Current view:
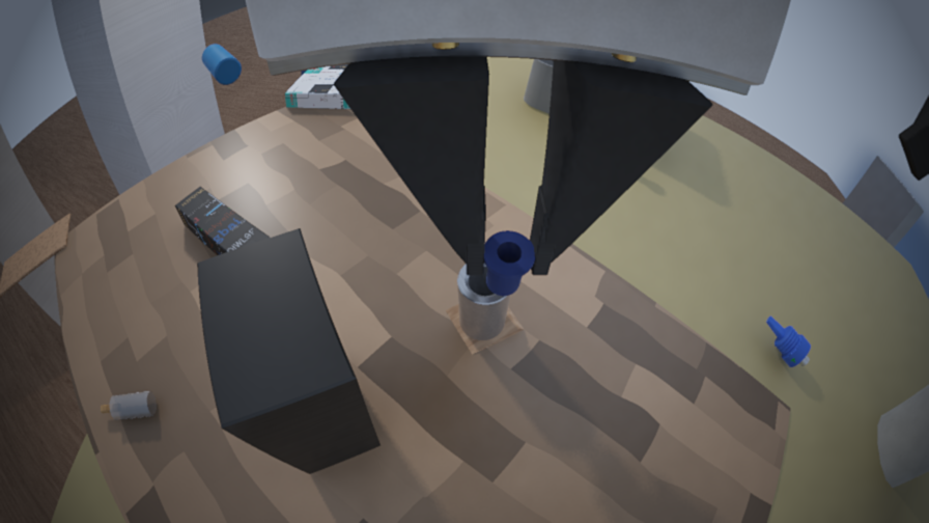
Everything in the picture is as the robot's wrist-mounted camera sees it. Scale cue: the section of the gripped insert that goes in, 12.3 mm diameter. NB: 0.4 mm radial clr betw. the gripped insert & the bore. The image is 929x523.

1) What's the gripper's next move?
Tilt the gripped insert's rear end 5° further from the camera, pivoting on its tip. Move the gripped insert 6.6 mm to the left and 2.9 mm further from the camera. Then push it straight in.
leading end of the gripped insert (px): [503, 280]
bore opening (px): [485, 279]
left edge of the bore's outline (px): [468, 277]
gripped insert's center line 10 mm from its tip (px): [506, 267]
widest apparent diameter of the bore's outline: 35 px
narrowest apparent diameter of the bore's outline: 29 px
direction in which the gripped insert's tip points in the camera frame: [-0.02, 0.50, 0.87]
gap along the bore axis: 5.1 mm
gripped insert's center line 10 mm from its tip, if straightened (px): [505, 265]
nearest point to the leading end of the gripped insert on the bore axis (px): [485, 272]
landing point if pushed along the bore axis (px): [502, 287]
